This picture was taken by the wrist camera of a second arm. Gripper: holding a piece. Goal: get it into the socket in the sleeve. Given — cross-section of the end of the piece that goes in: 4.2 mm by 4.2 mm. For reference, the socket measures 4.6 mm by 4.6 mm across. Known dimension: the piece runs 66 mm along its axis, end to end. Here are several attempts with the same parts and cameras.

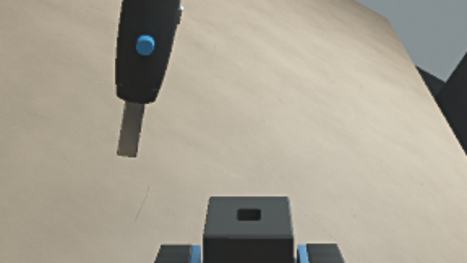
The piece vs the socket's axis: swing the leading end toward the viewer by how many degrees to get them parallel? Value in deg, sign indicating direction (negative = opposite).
5
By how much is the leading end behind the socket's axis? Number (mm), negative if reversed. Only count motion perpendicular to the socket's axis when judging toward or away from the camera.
21
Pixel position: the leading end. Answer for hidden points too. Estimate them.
(127, 152)
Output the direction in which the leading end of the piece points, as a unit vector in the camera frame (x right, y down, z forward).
[-0.20, 0.93, 0.31]
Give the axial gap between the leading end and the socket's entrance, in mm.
5 mm

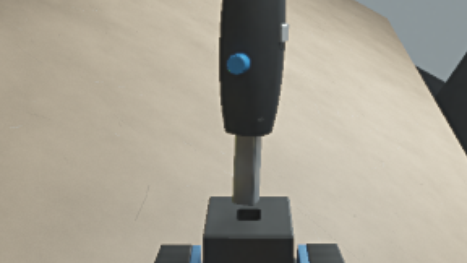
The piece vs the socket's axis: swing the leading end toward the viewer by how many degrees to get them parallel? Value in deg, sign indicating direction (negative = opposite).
-8
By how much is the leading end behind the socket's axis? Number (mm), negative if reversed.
1
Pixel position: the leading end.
(245, 201)
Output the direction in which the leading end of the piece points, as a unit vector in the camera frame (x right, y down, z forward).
[-0.04, 0.99, 0.11]
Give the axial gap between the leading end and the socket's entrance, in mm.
2 mm

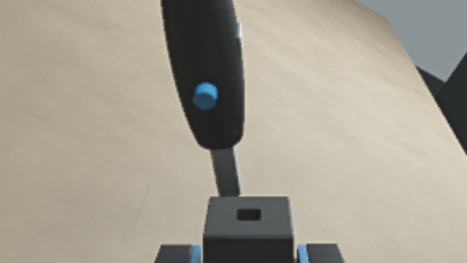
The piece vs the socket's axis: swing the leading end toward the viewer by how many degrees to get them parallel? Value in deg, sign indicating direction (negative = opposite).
19
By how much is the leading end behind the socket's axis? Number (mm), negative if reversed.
1
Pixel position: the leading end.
(230, 188)
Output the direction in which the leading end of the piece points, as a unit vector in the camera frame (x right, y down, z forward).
[0.12, 0.83, 0.54]
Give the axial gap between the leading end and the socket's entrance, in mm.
5 mm
